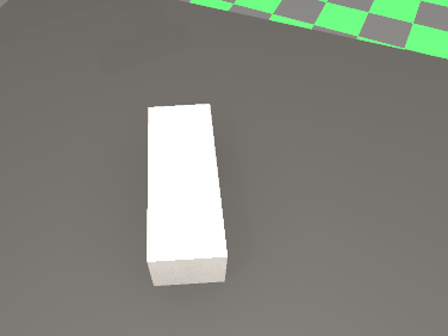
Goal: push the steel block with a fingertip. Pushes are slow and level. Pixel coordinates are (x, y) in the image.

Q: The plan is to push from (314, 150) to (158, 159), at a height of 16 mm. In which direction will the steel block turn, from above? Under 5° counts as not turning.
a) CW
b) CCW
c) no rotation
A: b
